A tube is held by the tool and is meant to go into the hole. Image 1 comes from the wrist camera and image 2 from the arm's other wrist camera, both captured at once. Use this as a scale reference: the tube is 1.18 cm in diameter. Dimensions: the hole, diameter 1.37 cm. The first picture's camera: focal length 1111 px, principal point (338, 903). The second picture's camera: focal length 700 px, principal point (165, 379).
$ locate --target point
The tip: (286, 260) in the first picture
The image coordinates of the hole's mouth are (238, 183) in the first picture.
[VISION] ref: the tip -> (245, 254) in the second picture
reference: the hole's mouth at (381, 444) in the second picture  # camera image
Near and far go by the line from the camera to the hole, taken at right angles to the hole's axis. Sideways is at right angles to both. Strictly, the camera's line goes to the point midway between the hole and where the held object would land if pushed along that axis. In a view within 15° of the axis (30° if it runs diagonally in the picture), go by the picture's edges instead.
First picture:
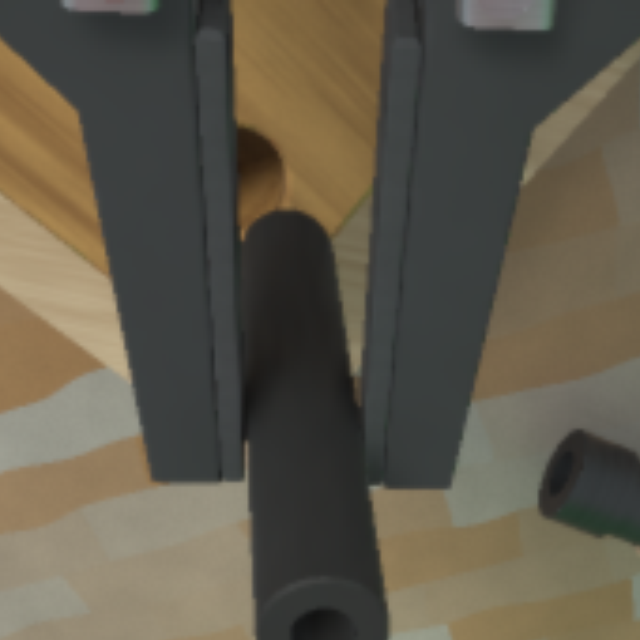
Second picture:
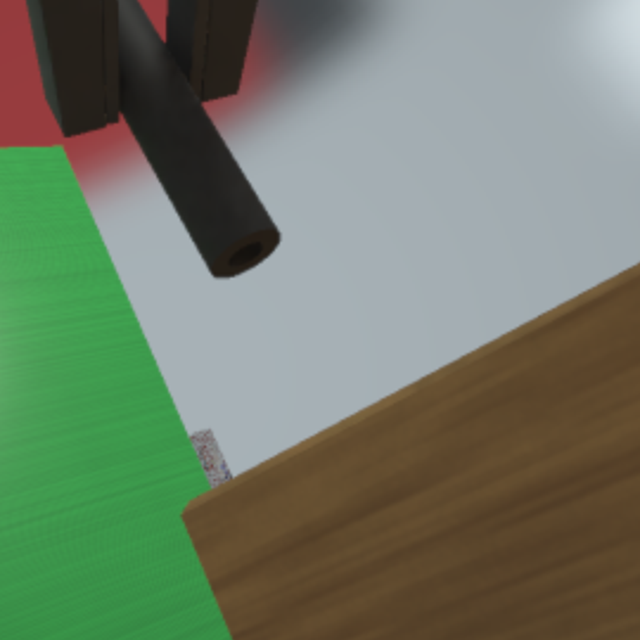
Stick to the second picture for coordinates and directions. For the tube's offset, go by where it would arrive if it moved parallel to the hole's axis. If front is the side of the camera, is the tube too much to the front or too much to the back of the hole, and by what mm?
Too much to the front, 7.1 mm.
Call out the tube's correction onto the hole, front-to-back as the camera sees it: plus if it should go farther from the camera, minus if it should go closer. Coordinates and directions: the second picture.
+7.1 mm
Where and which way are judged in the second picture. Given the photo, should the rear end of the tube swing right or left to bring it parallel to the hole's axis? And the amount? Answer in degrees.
Right, 2.8°
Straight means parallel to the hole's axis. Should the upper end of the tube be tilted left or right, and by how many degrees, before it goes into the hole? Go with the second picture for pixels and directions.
Right, 2.8 degrees
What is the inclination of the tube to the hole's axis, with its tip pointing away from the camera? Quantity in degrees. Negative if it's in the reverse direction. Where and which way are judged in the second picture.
+1.4
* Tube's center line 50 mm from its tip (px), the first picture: (310, 503)
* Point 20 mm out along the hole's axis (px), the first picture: (233, 248)
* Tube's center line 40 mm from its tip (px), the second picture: (134, 63)
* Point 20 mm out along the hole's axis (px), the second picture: (318, 326)
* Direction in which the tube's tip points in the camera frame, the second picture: [0.43, 0.85, -0.30]
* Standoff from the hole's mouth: 32.9 mm
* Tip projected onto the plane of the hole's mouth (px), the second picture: (347, 453)
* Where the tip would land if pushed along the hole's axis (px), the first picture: (288, 150)
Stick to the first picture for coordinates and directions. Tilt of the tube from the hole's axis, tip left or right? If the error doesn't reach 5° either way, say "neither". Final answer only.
neither
